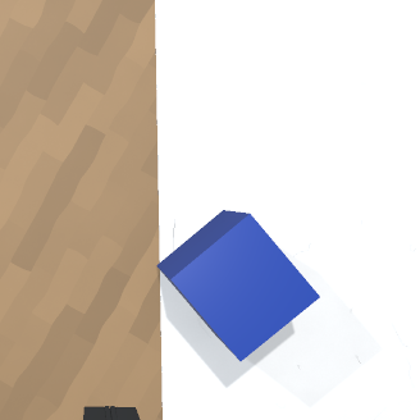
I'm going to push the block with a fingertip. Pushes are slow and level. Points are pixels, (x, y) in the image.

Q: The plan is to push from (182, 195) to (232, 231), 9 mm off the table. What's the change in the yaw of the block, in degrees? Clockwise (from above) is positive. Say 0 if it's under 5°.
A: 33
